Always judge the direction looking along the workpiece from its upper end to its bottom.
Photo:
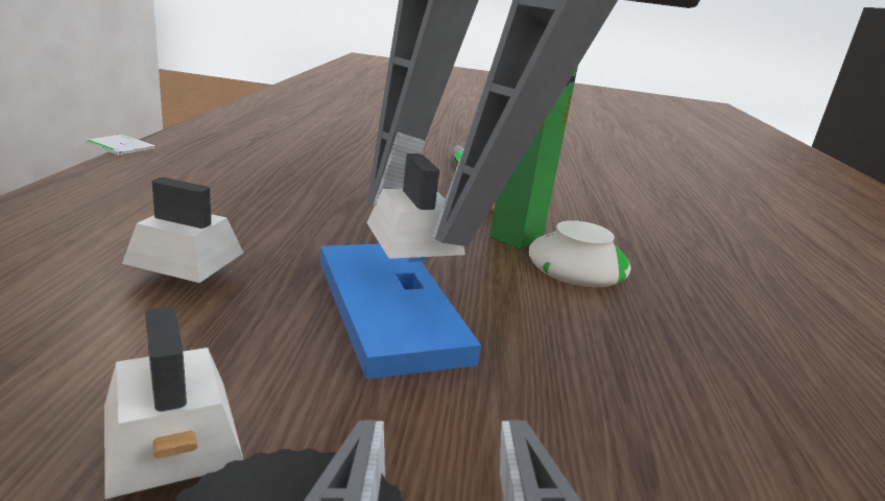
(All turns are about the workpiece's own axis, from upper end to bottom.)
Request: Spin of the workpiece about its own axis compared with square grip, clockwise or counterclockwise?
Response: Clockwise
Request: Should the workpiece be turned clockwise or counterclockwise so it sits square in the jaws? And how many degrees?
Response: Counterclockwise, 22 deg
